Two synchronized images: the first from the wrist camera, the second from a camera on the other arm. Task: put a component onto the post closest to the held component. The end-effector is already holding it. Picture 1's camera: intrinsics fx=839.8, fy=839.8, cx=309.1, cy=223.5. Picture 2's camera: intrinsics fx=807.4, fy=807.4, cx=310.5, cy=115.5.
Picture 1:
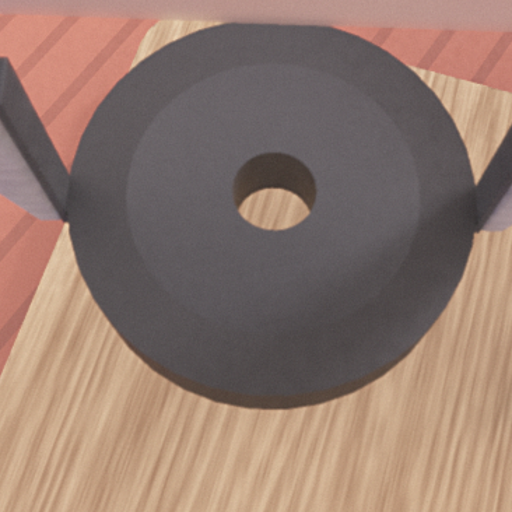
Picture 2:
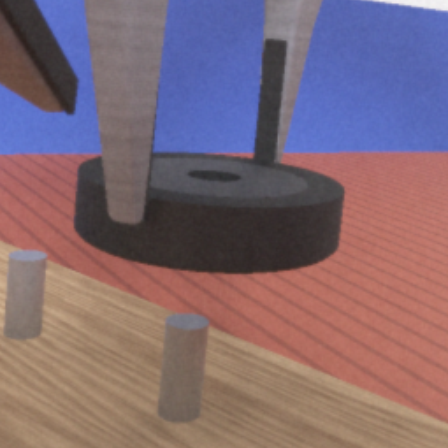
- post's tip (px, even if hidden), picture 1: (255, 292)
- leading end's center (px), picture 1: (273, 223)
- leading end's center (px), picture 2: (208, 233)
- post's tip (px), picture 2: (187, 321)
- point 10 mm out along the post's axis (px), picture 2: (191, 272)
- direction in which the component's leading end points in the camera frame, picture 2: [-0.11, 0.99, 0.11]
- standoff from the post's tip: 19.3 mm
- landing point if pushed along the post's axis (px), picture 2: (199, 329)
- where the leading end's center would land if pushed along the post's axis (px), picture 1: (272, 267)
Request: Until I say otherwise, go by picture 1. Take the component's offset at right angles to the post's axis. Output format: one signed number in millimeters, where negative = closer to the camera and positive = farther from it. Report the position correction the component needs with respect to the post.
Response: -4.1
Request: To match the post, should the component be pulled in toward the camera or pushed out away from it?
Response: Pulled in
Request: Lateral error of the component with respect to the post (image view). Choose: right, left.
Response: Right
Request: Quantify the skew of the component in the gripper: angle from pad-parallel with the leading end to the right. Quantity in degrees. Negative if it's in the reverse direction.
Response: 0.0
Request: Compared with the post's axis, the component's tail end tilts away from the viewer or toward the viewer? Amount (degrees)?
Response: 0.0°
